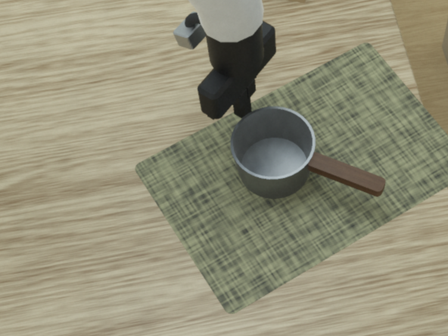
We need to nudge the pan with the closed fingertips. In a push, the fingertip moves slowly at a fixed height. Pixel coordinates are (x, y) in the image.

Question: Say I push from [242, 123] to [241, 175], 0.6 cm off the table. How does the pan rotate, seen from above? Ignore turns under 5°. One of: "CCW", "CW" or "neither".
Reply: CCW
